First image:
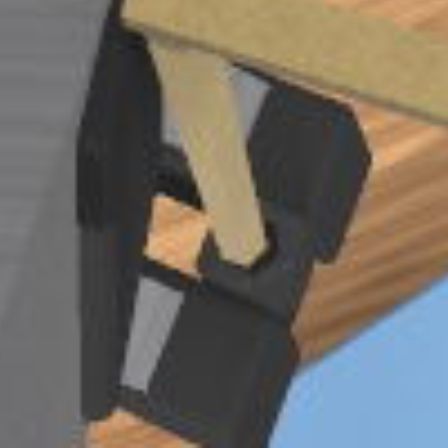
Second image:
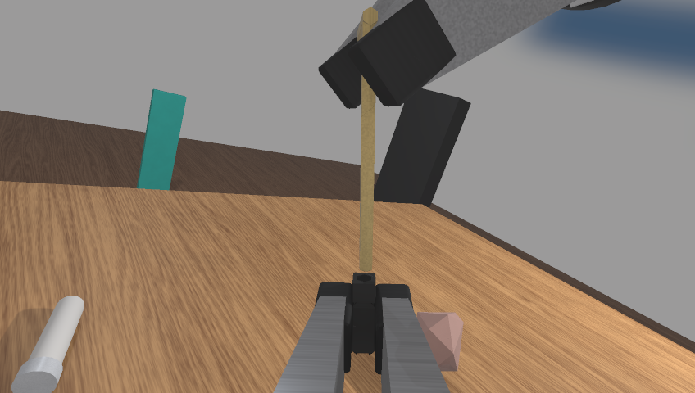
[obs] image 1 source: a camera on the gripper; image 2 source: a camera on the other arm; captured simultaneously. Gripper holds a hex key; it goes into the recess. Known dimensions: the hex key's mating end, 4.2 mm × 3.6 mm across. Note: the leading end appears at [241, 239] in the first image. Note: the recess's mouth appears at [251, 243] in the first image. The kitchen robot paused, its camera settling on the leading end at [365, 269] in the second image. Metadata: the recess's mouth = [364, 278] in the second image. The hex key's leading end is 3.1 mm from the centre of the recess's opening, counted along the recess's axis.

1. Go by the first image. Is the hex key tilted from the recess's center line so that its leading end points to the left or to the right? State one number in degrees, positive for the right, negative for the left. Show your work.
Leading end at [241, 239]
50 mm back along its center line: [198, 86]
If it were straight, that would be at [198, 86]
The difference has a component of 0.4 px to the right
At about 17.11 px/mm, that's 0.4 / 17.11 = 0.0 mm
Its rear end leans asin(0.0 / 50) = 0° that way
Answer: 0
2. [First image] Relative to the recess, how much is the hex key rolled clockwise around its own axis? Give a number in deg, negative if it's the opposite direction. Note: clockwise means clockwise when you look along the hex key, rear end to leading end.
-5
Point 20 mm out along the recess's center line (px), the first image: [238, 195]
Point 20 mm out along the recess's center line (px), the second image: [365, 213]
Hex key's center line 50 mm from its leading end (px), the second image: [368, 92]
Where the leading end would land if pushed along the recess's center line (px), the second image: [365, 278]
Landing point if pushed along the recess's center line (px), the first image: [243, 245]
